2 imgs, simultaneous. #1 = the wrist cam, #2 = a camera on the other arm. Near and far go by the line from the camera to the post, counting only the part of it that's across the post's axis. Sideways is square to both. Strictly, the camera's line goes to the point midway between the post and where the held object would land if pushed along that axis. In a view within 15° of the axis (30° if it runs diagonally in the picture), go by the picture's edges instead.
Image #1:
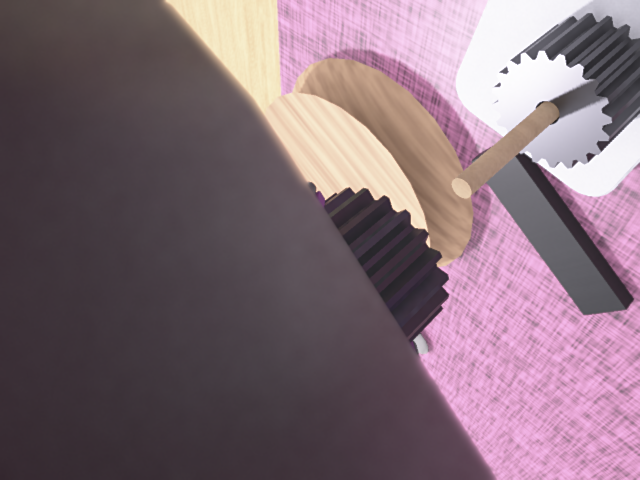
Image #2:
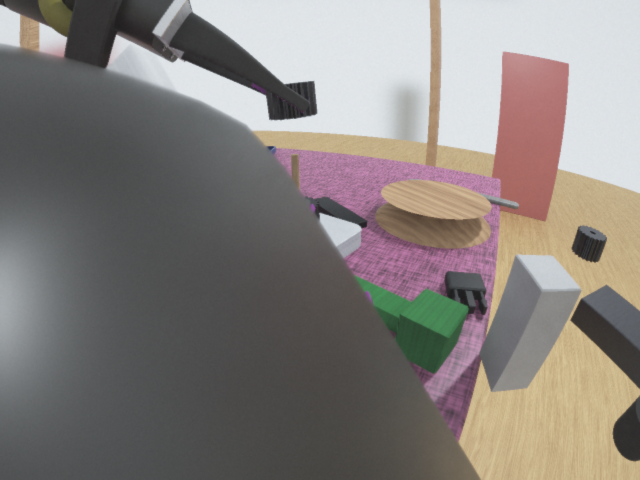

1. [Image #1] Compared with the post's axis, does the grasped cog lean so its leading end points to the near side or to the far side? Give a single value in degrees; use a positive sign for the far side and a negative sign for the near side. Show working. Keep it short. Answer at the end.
If it were straight, the grasped cog would be seen about 61° from end-on
It's seen about 56° from end-on
Its rear end leans 61 - 56 = 5° to the near side, so its leading end points to the far side
Answer: 5
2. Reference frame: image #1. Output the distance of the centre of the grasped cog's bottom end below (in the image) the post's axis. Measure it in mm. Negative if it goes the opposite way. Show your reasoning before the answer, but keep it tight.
Leading end at (382, 255), post at (461, 188)
Gap along the axis ≈ 27.7 mm
Pushed straight on, it lands at (460, 187)
Its miss has a component of 1.3 px toward the top of the picture
Scale that way ≈ 4.29 px/mm
Offset = 1.3 / 4.29 = 0.3 mm
Answer: -0.3
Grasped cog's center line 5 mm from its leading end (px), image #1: (367, 268)
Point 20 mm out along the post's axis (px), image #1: (406, 236)
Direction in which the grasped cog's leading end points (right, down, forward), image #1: [0.67, -0.54, 0.51]
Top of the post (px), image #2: (294, 154)
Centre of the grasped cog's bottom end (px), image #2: (293, 116)
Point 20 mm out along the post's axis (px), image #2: (293, 126)
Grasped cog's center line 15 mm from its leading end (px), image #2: (290, 95)
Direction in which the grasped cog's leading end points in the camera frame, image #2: [0.09, 0.86, 0.50]
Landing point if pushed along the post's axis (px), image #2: (295, 154)
